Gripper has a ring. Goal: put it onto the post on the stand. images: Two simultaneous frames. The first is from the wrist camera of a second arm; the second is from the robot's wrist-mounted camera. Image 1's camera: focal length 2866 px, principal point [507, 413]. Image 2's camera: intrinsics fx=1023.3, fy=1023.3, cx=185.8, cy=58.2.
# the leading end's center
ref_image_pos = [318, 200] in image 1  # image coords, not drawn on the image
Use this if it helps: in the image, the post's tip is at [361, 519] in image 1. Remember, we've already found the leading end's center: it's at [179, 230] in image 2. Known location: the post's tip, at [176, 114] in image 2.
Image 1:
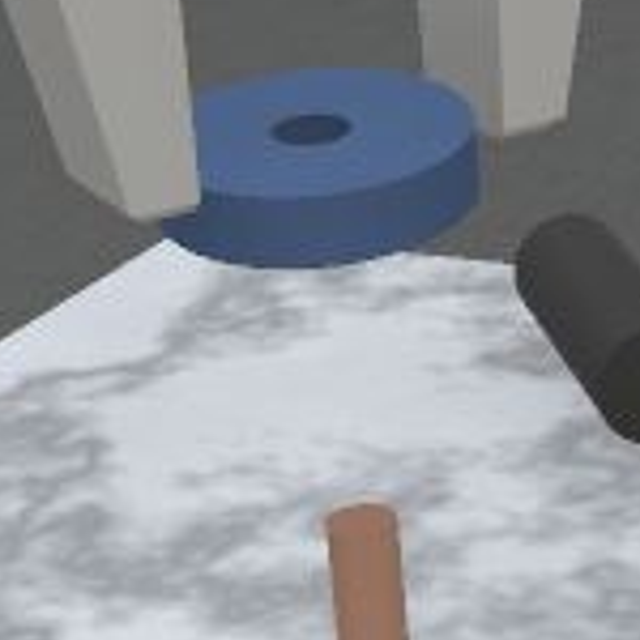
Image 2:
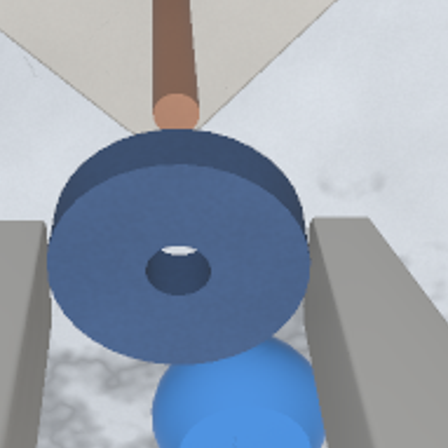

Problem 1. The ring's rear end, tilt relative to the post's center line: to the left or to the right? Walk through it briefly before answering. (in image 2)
Leading end at [179, 230]
10 mm back along its center line: [177, 291]
If it were straight, that would be at [181, 285]
The difference has a component of 3.9 px to the left
At about 9.32 px/mm, that's 3.9 / 9.32 = 0.4 mm
Its rear end leans asin(0.4 / 10) = 2° that way, so its leading end points to the right
Final answer: left
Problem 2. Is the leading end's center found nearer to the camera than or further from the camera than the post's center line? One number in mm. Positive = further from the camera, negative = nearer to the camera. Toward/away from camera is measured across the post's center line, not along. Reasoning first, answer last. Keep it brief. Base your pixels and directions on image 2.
Image 2: leading end at [179, 230], post at [176, 114]
Image 1: leading end at [318, 200], post at [361, 519]
Let g be the gap along the axis, d the offset away from image 2's camera, and s the offset to the right in image 2
s ≈ -0.4 mm
In image 2 it looks 13.5 mm out along the axis: 0.48 g + 0.88 d = 13.5
In image 1 it looks 28.7 mm out along the axis: 0.91 g - 0.38 d + 0.19 s = 28.7
Solving: g = 31.0 mm, d = -1.6 mm
Final answer: -1.6
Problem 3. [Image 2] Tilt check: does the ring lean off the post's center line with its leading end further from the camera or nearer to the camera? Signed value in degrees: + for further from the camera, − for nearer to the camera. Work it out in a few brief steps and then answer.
Leading end at [179, 230]
10 mm back along its center line: [177, 291]
If it were straight, that would be at [181, 285]
The difference has a component of 5.9 px further from the camera
At about 7.48 px/mm, that's 5.9 / 7.48 = 0.8 mm
Its rear end leans asin(0.8 / 10) = 5° that way, so its leading end points nearer to the camera
Final answer: -5
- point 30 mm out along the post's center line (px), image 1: [331, 214]
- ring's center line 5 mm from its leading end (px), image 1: [313, 148]
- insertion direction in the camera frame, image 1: [0.07, 0.92, 0.39]
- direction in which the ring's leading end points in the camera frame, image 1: [0.06, 0.88, 0.47]
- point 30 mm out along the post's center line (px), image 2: [182, 237]
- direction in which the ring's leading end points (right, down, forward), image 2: [0.01, -0.51, 0.86]
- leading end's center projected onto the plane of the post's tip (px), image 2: [173, 104]
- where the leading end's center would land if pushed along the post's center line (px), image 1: [349, 514]
